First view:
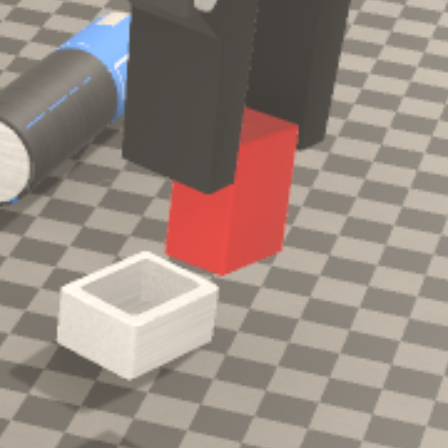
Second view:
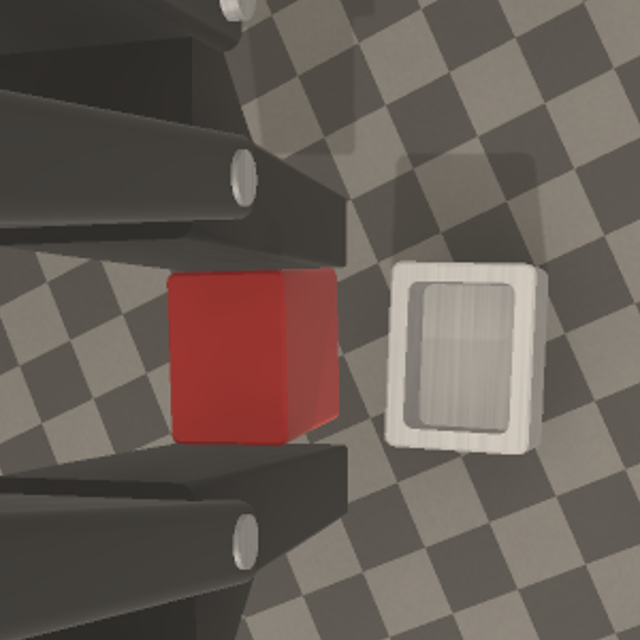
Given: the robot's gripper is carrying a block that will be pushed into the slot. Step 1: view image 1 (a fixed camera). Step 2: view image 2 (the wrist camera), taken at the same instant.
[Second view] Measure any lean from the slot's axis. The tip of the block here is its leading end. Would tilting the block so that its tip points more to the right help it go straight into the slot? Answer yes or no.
yes
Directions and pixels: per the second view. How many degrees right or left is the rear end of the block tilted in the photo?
3° right.
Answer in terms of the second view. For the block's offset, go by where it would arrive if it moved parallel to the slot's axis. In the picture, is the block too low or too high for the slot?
It's too high in the picture.
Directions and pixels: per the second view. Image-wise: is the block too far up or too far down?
Too far up
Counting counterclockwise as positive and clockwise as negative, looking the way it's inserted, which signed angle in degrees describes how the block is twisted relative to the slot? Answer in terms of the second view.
3°
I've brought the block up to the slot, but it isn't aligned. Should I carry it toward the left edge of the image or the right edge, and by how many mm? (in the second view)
The right edge, 19.0 mm
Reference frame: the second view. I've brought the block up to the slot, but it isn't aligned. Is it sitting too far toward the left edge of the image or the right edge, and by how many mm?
The left edge, 19.0 mm
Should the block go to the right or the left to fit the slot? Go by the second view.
It should go to the right.
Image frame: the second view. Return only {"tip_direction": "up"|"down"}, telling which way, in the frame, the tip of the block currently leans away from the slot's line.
{"tip_direction": "up"}
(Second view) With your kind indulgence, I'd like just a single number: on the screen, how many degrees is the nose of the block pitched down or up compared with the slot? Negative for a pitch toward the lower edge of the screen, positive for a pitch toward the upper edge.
+4°
